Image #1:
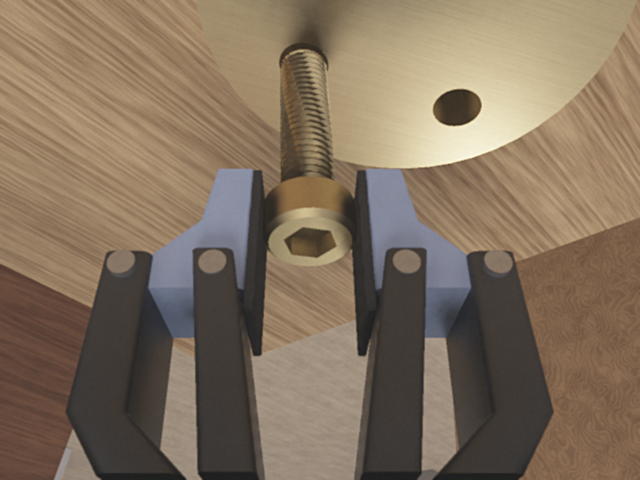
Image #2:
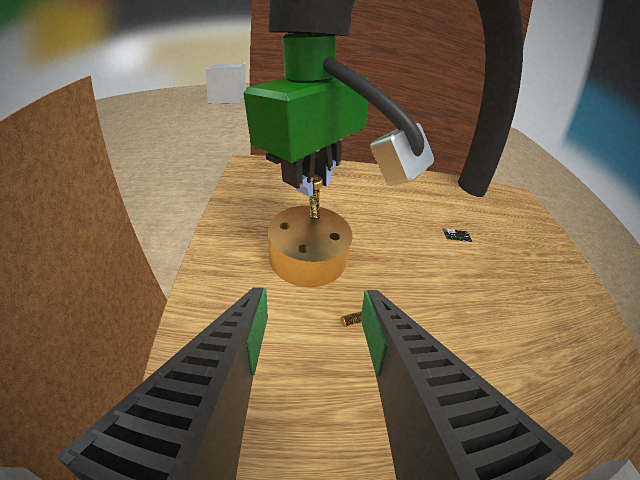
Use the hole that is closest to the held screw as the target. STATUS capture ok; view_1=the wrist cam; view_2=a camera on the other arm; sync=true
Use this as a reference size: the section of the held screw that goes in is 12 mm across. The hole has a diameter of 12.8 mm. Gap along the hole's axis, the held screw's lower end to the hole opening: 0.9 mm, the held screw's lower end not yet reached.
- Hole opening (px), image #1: (303, 64)
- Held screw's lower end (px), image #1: (303, 68)
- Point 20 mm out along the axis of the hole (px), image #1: (294, 115)
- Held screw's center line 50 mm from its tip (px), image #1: (309, 221)
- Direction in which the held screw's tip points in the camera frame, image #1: [-0.03, -0.79, 0.61]
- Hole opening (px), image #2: (315, 216)
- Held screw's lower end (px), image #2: (314, 215)
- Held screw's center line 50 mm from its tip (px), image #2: (314, 182)
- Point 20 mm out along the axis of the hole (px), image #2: (316, 203)
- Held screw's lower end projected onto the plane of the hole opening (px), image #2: (314, 215)
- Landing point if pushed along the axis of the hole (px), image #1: (303, 66)
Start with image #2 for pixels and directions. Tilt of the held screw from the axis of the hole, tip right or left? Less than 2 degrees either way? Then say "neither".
Right
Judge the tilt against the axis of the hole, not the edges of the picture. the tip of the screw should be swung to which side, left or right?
left
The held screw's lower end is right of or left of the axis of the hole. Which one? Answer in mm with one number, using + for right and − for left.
0
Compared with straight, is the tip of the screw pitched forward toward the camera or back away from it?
The tip is pitched back away from the camera.
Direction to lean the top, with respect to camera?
Away from the camera.
